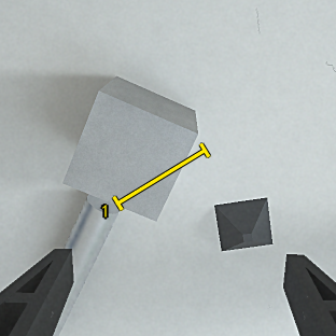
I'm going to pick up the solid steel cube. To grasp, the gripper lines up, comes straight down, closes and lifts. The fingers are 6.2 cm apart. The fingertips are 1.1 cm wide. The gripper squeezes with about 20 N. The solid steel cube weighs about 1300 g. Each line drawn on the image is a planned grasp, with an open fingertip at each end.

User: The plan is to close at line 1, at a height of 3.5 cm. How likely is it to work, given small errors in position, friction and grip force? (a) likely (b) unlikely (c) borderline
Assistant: b
